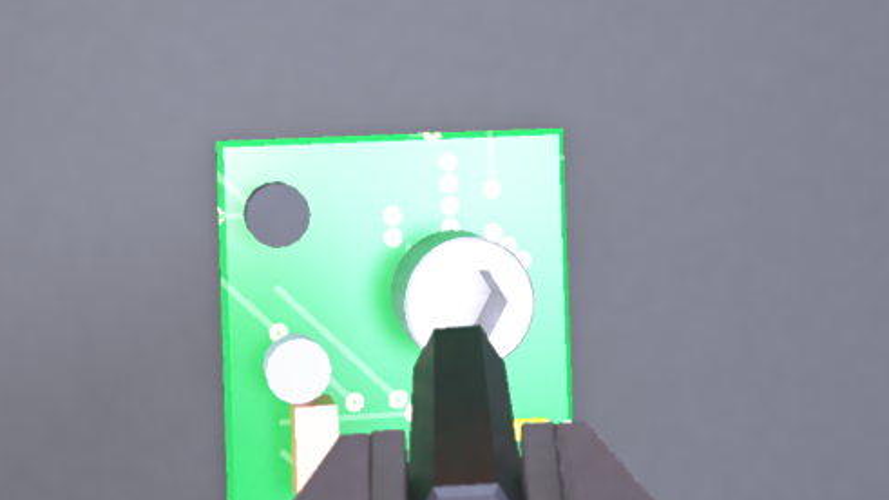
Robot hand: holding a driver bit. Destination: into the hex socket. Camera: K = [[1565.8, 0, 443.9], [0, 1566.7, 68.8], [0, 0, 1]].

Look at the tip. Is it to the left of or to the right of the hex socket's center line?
Left
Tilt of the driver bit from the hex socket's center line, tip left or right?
Right
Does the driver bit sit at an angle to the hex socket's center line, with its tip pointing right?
Yes
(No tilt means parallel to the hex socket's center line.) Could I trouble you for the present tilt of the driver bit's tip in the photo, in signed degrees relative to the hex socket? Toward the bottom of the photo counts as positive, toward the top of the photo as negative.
-7.0°
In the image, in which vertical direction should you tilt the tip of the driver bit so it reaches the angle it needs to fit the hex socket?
Down
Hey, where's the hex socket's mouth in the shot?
(470, 303)
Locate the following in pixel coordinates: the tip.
(458, 363)
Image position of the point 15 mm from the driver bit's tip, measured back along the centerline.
(462, 422)
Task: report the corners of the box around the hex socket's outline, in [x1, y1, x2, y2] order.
[434, 269, 506, 338]
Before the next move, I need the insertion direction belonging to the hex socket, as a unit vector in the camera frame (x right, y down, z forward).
[-0.18, 0.02, 0.98]
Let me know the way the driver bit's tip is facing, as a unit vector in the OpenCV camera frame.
[-0.01, -0.10, 0.99]
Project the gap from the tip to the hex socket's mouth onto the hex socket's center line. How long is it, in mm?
Can't tell exactly from nearly end-on: probably 32 to 50 mm. A side view would settle it.
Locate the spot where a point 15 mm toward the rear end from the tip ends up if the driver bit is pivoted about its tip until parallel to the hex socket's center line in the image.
(498, 397)
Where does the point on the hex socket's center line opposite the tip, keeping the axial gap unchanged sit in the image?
(557, 359)
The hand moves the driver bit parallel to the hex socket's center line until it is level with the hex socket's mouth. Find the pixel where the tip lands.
(392, 306)
